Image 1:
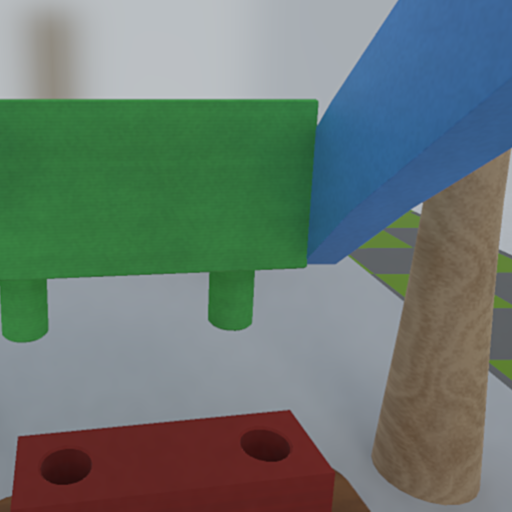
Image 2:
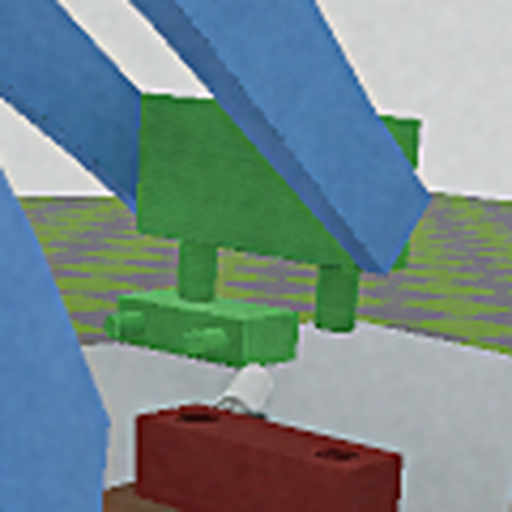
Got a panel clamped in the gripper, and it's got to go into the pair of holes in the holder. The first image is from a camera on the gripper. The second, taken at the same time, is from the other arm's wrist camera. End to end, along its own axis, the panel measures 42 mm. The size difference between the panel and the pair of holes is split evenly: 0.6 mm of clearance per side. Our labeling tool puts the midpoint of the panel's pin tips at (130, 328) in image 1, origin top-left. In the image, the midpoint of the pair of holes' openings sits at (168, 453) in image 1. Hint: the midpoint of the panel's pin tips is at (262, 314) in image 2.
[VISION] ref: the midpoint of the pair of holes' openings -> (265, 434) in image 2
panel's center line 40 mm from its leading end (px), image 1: (130, 112)
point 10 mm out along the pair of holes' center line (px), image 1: (168, 407)
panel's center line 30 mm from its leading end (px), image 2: (272, 168)
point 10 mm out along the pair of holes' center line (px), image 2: (266, 387)
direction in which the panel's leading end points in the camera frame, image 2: [-0.09, 0.95, 0.29]
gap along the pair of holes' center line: 24.0 mm
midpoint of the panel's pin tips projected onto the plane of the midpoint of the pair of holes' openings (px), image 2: (258, 424)
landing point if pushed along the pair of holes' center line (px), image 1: (131, 438)
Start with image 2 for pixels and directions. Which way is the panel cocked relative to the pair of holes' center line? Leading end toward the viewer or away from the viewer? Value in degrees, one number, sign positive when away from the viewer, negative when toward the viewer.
-1
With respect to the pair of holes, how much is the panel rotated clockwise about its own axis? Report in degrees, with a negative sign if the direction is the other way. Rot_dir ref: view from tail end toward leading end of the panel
1
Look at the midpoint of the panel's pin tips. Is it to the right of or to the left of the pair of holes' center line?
left
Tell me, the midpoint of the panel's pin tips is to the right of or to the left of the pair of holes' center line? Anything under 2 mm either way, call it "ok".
ok
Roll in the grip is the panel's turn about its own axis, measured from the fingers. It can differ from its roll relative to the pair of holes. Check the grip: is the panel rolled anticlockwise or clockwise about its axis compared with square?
anticlockwise
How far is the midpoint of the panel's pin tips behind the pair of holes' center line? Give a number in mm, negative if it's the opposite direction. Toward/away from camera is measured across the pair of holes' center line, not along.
8.2
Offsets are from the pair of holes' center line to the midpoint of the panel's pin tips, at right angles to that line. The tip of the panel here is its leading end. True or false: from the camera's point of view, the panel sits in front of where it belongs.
False
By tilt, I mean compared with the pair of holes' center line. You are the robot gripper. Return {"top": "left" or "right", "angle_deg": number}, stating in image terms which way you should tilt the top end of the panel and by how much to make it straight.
{"top": "left", "angle_deg": 2}
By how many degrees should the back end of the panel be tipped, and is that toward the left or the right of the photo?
2°, toward the left.
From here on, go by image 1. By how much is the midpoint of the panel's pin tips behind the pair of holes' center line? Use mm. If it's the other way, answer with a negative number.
4.1
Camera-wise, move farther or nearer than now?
Nearer
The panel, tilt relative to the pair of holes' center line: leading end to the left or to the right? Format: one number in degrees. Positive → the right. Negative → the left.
0
